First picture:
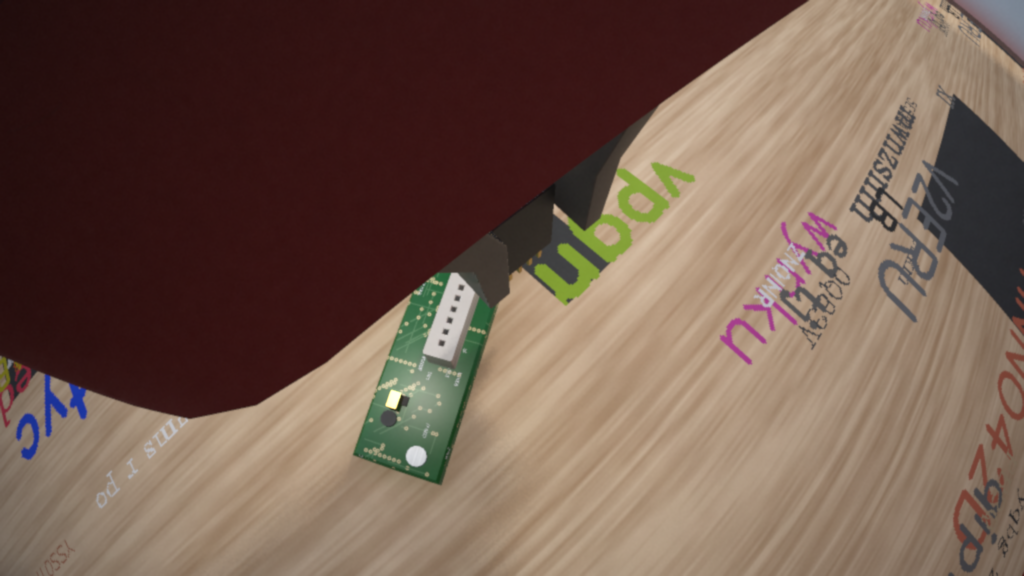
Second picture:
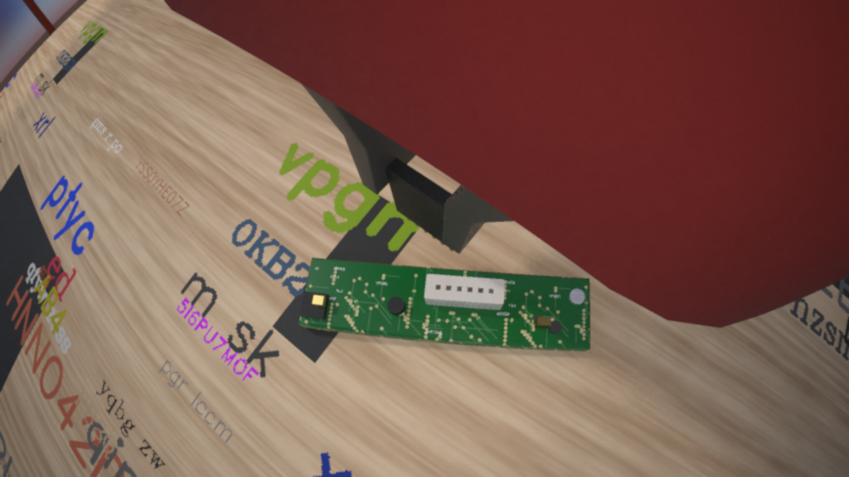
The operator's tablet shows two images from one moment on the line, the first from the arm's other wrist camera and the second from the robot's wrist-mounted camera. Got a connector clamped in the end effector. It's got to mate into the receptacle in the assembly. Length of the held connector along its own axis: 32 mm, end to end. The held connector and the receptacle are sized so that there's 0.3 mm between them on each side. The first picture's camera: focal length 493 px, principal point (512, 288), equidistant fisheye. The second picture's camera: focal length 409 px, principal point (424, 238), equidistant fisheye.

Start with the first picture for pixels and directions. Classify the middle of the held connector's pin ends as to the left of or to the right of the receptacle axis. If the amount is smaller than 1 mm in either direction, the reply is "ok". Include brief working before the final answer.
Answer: Tip at (514, 275), receptacle at (451, 314)
Gap along the axis ≈ 8.6 mm
Pushed straight in, it lands at (514, 288)
Its miss has a component of 66.3 px to the right
Scale that way ≈ 3.55 px/mm
Offset = 66.3 / 3.55 = 18.7 mm
=> Right
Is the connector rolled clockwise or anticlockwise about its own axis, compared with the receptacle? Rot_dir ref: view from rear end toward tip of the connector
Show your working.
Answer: Across its tip, its midline runs from (488, 296) to (539, 254)
Matched to the receptacle, that would run from (505, 305) to (523, 246)
So it's rolled about 33° clockwise
=> Clockwise
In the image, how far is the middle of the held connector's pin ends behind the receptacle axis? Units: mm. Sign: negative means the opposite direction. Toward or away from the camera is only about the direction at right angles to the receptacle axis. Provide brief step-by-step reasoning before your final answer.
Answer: The first picture: tip at (514, 275), receptacle at (451, 314)
The second picture: tip at (430, 234), receptacle at (464, 288)
Let g be the gap along the axis, d the offset away from the first picture's camera, and s the offset to the right in the first picture
s ≈ 18.7 mm
In the first picture it looks 5.2 mm out along the axis: 0.4 g + 0.9 d - 0.15 s = 5.2
In the second picture it looks 16.6 mm out along the axis: 0.28 g - 0.41 d + 0.87 s = 16.6
Solving: g = 8.6 mm, d = 5.1 mm
=> 5.1
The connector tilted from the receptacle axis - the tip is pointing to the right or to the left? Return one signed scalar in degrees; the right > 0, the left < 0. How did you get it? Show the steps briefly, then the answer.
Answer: Tip at (514, 275)
20 mm back along its center line: (512, 236)
If it were straight, that would be at (514, 235)
The difference has a component of 1.8 px to the left
At about 4.28 px/mm, that's 1.8 / 4.28 = 0.4 mm
Its rear end leans asin(0.4 / 20) = 1° that way, so its tip points to the right
=> 1
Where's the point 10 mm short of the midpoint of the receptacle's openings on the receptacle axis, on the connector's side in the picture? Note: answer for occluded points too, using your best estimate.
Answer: (447, 300)
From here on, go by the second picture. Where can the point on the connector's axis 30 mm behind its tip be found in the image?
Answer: (424, 189)
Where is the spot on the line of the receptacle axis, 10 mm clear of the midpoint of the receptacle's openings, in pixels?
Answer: (465, 279)
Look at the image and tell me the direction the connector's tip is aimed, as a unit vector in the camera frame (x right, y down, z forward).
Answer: [0.07, 0.37, 0.92]
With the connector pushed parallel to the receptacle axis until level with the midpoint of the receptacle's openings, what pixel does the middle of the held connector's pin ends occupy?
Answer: (431, 244)
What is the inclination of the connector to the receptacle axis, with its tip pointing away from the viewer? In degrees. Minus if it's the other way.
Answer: 1
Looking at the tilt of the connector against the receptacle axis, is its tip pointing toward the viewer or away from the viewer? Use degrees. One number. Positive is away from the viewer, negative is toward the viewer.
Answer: 1
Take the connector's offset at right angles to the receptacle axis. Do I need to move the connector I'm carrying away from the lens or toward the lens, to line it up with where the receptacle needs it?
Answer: I need to move it toward the lens.
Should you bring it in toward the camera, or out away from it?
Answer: In toward the camera
